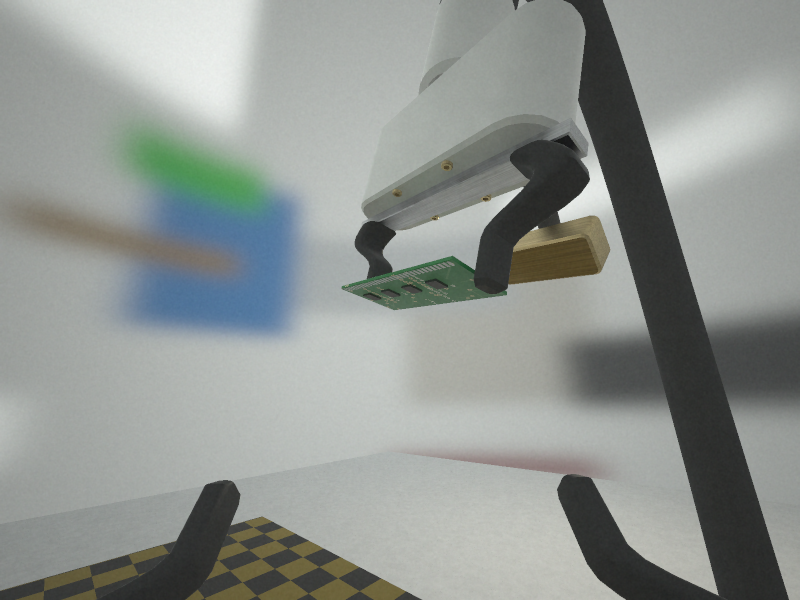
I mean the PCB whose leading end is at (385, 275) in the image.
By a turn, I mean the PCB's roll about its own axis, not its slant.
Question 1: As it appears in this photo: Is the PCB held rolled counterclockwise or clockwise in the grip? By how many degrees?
counterclockwise, 5°
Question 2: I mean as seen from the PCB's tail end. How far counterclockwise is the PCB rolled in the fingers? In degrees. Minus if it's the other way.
-5
